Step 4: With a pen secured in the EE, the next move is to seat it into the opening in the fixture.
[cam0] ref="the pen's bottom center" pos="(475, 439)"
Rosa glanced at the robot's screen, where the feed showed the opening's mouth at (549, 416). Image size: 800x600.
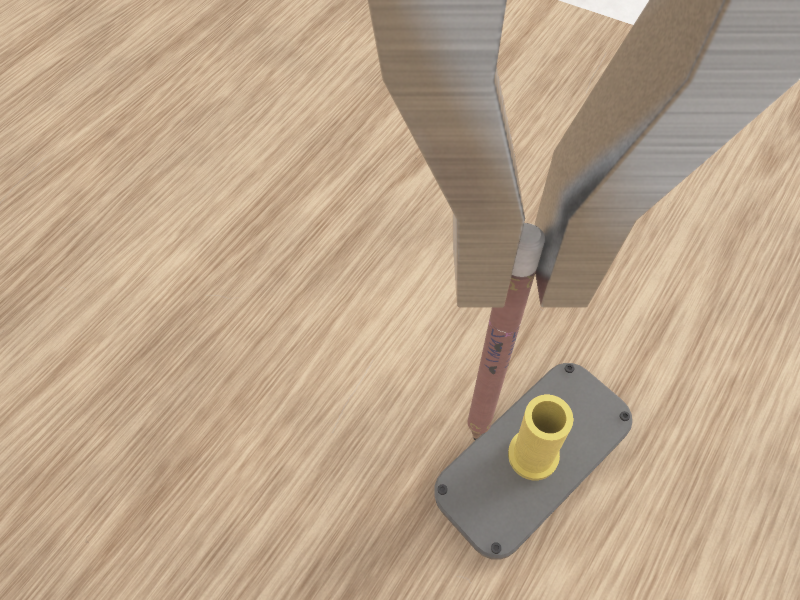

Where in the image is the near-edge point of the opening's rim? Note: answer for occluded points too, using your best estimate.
(545, 432)
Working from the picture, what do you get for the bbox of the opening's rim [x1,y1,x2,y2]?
[531, 400, 566, 433]
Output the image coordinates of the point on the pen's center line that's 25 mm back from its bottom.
(483, 405)
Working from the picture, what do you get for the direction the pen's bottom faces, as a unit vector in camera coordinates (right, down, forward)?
[0.00, 0.58, 0.81]
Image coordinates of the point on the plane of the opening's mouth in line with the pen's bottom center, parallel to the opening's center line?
(474, 442)
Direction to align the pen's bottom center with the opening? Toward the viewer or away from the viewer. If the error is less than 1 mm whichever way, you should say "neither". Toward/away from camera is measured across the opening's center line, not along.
Away
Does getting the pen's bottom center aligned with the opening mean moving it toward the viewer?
No
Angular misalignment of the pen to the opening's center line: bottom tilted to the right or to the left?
Left
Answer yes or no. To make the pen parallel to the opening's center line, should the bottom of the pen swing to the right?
Yes
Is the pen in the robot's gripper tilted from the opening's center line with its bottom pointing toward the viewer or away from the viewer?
Toward
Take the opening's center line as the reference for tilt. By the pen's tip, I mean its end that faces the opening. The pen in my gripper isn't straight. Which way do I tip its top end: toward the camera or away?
Toward the camera.
